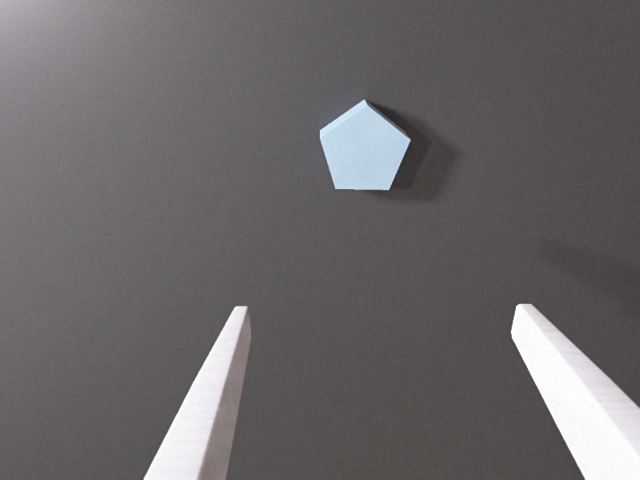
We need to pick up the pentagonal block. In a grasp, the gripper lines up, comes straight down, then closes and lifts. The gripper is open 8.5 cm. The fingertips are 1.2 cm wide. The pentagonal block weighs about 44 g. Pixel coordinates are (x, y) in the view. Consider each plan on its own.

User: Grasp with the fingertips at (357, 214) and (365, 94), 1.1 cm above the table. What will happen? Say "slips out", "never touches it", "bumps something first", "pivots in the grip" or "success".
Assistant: success

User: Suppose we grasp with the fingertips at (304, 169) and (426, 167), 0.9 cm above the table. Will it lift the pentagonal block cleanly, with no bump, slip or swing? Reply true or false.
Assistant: true

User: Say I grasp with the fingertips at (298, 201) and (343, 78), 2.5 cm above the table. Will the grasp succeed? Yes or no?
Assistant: No

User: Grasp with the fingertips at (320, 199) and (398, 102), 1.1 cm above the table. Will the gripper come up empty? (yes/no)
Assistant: no

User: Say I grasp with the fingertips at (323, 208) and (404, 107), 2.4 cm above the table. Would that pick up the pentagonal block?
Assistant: No.

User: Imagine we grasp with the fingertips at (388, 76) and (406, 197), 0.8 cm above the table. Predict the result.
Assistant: It slips out as the fingers close.

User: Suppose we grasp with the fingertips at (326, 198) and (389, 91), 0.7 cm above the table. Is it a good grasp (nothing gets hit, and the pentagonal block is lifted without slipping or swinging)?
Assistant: Yes.

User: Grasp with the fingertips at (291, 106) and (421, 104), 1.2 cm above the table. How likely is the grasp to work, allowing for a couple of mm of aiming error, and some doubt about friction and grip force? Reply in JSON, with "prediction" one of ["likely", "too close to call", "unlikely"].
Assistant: {"prediction": "unlikely"}

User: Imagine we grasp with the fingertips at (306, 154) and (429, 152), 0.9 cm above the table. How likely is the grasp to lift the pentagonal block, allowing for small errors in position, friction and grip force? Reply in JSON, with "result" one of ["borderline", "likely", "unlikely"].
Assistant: {"result": "likely"}
